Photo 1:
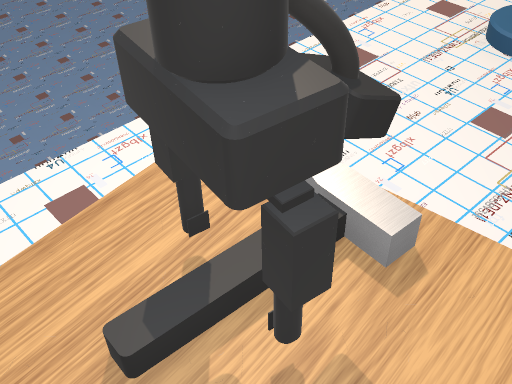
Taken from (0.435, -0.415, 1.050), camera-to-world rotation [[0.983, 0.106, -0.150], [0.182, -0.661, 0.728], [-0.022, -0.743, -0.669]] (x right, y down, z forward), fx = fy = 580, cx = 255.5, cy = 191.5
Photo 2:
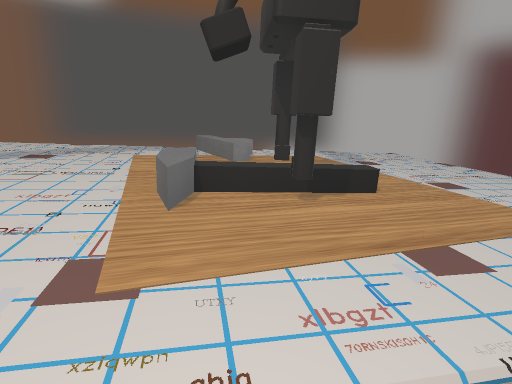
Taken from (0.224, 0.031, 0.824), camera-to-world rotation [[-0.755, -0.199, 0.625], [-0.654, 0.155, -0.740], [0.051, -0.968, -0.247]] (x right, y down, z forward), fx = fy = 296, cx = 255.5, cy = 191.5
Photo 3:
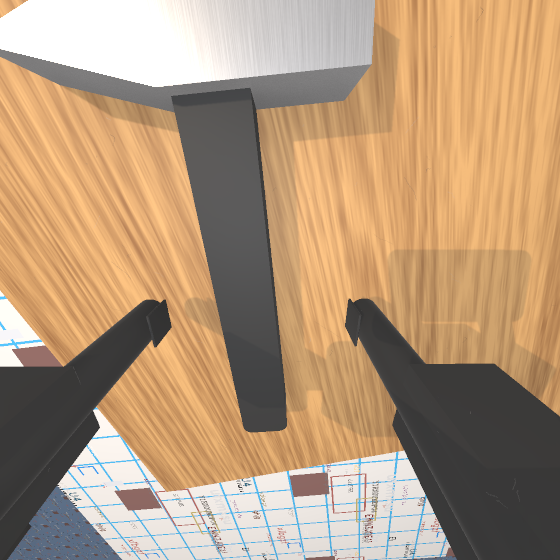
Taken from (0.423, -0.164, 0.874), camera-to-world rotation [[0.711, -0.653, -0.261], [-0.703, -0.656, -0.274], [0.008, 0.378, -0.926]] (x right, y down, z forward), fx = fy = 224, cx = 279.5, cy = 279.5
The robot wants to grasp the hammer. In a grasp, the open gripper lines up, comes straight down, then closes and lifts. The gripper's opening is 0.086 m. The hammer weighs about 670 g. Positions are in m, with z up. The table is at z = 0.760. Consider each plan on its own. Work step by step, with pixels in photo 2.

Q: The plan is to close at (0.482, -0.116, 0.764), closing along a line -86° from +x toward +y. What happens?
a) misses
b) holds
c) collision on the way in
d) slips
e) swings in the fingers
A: Open fingertips: (106, 180) and (185, 169)
Their height above the table: 0.004 m
Way in: clear.
The fingers overlap it by 0.025 m from their tips.
They meet a corner or a slope.
That's too steep for friction to hold.
Answer: d

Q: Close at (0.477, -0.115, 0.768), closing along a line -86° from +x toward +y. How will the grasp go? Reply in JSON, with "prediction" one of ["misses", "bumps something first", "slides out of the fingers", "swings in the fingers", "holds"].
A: Open fingertips: (107, 177) and (187, 167)
Their height above the table: 0.008 m
Way in: clear.
The fingers overlap it by 0.021 m from their tips.
They meet a corner or a slope.
That's too steep for friction to hold.
Answer: {"prediction": "slides out of the fingers"}
